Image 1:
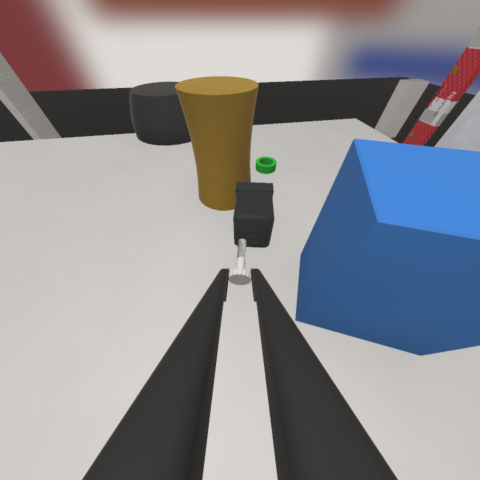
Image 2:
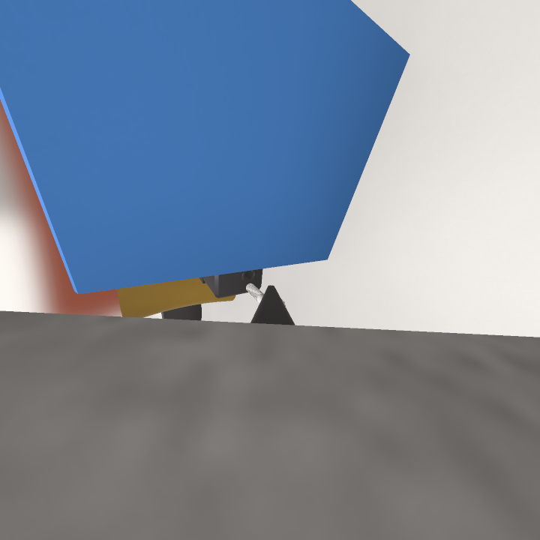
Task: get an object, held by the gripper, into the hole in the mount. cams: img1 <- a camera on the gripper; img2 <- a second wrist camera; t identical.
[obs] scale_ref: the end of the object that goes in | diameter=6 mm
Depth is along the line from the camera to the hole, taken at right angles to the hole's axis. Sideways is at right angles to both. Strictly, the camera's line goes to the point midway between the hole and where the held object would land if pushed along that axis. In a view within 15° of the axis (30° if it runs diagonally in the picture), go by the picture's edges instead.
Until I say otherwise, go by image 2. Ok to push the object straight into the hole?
Not yet. Move the object 6.0 mm up in the image and 5.7 mm towards the camera. Then push it straight in.
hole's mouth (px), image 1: [253, 240]
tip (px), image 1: [242, 241]
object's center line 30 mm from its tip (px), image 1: [239, 278]
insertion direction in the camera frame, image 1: [0.06, -0.77, 0.63]
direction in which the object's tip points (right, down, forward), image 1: [0.06, -0.77, 0.64]
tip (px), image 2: [249, 287]
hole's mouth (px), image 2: [249, 275]
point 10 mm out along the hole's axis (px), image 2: [256, 281]
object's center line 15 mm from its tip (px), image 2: [260, 297]
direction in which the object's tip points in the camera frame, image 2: [-0.52, -0.35, 0.78]
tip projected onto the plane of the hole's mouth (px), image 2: [248, 286]
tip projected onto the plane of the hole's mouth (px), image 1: [242, 239]
